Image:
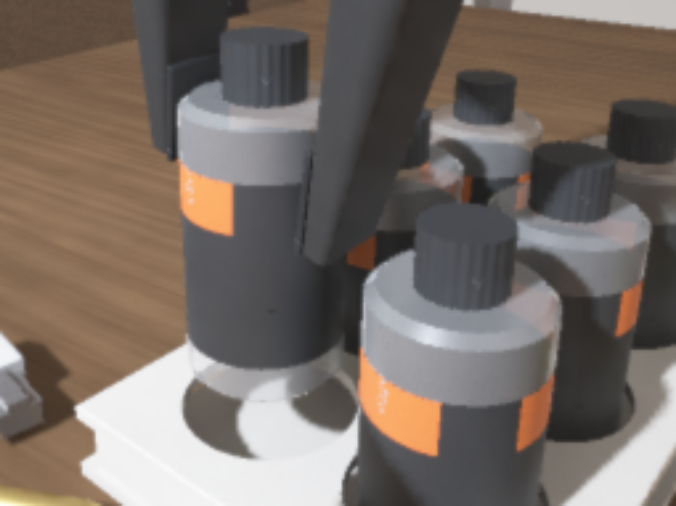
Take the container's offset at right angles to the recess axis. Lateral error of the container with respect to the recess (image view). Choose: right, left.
Left
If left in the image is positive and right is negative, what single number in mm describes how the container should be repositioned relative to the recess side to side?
-0.9 mm
